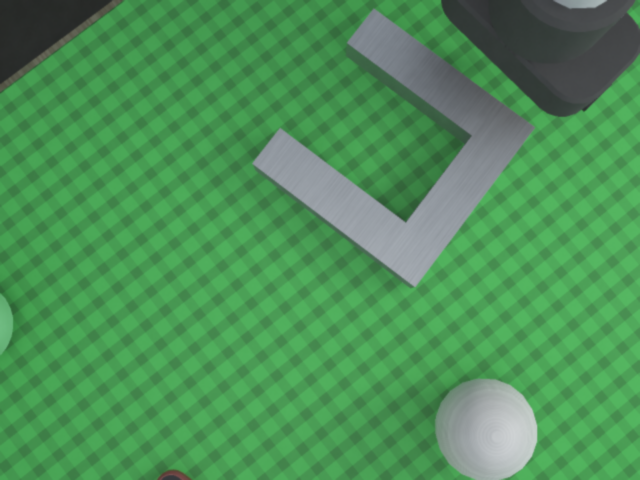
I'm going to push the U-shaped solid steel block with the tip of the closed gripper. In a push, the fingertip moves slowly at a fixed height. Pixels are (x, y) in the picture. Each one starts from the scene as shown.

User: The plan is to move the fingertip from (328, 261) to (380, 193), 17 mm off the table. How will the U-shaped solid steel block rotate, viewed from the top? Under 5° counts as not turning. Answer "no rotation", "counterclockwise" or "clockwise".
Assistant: no rotation

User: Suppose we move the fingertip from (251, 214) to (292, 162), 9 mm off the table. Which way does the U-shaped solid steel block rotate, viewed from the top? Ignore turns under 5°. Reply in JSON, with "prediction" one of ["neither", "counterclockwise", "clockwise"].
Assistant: {"prediction": "clockwise"}

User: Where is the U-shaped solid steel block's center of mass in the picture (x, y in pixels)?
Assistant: (405, 159)

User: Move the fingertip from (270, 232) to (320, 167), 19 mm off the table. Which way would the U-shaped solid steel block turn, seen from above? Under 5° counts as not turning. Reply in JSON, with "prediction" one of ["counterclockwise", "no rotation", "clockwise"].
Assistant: {"prediction": "clockwise"}

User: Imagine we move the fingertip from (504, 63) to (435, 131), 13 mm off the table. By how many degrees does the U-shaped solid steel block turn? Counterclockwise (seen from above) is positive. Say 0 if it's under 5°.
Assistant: 0

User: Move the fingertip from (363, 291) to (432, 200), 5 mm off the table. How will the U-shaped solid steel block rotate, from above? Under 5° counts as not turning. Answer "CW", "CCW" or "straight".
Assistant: CCW

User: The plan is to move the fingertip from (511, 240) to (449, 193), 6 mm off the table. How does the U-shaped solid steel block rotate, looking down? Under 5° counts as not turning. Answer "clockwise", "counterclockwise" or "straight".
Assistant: straight

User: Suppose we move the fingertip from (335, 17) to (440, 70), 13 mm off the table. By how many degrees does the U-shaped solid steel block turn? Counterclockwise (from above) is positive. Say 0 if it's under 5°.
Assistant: -27

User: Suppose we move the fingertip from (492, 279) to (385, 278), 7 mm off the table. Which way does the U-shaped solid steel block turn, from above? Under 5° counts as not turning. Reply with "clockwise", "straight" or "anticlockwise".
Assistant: clockwise

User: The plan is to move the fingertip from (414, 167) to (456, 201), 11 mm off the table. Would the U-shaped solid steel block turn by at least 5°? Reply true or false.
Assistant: false

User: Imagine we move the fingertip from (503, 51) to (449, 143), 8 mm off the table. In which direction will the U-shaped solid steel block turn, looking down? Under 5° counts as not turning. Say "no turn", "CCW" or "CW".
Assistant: CW

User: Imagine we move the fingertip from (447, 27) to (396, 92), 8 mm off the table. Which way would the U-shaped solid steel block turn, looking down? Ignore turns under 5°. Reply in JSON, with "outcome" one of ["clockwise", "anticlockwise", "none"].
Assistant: {"outcome": "anticlockwise"}

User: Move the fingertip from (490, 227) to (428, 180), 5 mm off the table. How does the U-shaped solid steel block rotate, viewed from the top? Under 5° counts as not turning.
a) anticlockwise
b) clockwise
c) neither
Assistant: c

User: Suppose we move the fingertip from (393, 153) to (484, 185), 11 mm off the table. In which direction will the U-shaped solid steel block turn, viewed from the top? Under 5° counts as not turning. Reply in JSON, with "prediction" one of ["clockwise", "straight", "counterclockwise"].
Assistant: {"prediction": "straight"}
